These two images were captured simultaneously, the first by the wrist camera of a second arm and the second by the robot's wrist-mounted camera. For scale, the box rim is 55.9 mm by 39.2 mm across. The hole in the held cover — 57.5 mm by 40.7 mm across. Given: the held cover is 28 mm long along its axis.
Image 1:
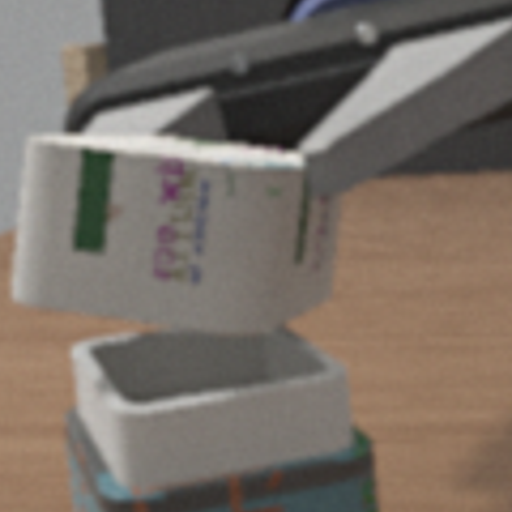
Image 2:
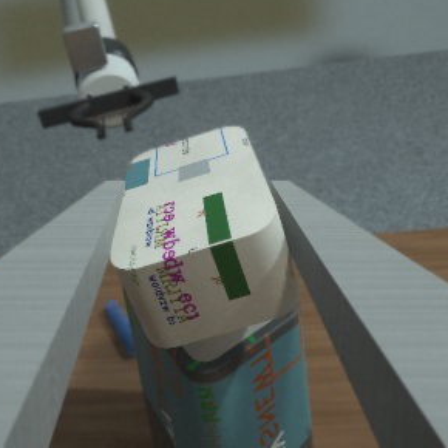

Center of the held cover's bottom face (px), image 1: x=184, y=298
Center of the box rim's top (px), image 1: x=201, y=357
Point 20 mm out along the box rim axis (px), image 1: x=189, y=246
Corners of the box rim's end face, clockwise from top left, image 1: x=68, y=343, x=266, y=312, x=356, y=374, x=115, y=417
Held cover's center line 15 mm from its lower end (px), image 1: x=192, y=217
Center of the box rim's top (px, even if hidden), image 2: x=198, y=256
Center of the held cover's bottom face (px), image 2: x=213, y=251
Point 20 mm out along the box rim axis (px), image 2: x=190, y=206
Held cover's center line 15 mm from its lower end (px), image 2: x=200, y=214
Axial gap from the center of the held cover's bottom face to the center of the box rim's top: 8.5 mm
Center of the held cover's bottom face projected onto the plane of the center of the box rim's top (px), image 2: x=216, y=273
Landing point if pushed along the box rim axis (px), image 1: x=188, y=343
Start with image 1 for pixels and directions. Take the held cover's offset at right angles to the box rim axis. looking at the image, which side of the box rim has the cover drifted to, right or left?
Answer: left
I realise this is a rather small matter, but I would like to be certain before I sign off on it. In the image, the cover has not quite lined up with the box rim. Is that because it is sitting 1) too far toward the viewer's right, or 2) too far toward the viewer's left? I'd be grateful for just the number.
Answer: 2
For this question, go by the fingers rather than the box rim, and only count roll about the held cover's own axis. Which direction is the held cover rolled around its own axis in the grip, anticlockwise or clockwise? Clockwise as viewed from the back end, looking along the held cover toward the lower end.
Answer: Anticlockwise
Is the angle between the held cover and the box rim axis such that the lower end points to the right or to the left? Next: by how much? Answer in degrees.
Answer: Left, 11.8°
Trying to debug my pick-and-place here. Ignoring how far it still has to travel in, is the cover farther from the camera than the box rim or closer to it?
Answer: Farther
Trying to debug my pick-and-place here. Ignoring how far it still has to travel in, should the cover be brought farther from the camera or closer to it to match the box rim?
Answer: Closer
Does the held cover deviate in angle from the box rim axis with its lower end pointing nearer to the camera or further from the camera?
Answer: Nearer
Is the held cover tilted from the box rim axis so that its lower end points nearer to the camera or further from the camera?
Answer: Nearer
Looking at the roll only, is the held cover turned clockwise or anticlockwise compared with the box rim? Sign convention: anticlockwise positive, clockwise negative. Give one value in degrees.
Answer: -31.1
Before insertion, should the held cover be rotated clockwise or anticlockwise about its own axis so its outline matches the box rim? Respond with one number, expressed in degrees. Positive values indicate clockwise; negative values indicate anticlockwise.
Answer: -31.1
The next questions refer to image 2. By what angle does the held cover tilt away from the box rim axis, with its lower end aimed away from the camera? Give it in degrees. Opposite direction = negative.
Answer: 6.0
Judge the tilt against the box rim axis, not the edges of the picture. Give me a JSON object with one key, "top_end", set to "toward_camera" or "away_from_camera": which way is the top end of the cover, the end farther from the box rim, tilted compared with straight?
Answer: {"top_end": "toward_camera"}
